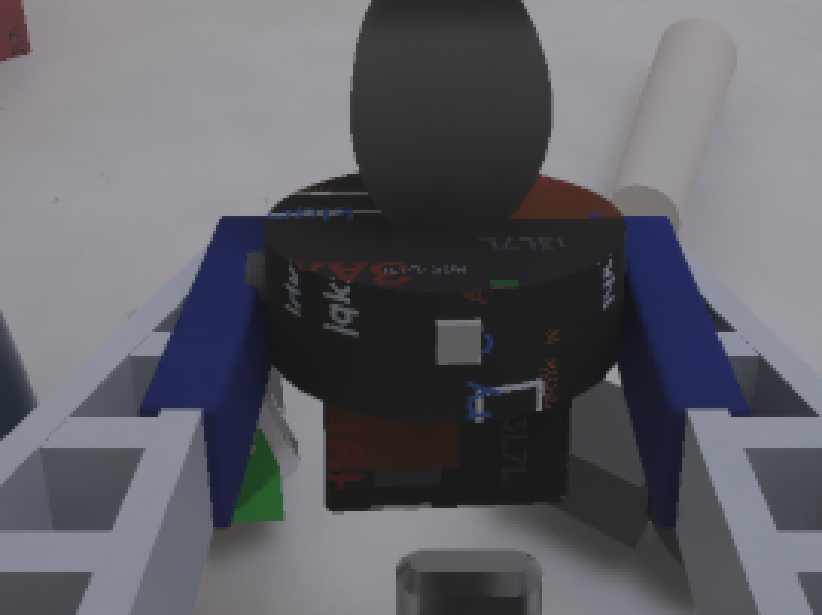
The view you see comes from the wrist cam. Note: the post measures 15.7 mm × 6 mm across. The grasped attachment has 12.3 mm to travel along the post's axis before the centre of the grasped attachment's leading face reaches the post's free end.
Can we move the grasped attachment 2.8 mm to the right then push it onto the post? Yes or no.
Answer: No. Tilt the grasped attachment's tail end 4 deg toward the viewer, pivoting on its leading end. Twist it 4 deg clockwise, as seen from its tail end. Then make that move, and guide it straight on.

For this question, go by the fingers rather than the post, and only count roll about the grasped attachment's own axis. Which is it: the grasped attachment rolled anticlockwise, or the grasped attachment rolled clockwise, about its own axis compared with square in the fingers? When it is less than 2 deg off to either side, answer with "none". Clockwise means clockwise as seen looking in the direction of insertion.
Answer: anticlockwise

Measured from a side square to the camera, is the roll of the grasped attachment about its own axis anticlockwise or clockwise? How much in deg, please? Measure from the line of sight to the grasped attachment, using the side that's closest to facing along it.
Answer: anticlockwise, 4 deg

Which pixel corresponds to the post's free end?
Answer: (469, 560)

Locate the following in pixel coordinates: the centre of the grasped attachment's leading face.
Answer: (443, 463)

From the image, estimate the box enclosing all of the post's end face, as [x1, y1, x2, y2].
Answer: [410, 549, 528, 572]

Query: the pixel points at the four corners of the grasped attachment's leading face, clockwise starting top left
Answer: (330, 427), (545, 419), (570, 505), (324, 515)

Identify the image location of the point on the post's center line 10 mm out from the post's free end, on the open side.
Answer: (470, 481)

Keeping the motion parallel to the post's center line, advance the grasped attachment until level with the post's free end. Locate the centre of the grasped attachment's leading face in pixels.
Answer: (442, 561)

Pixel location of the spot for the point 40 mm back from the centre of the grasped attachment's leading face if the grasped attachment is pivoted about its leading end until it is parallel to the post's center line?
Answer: (445, 96)
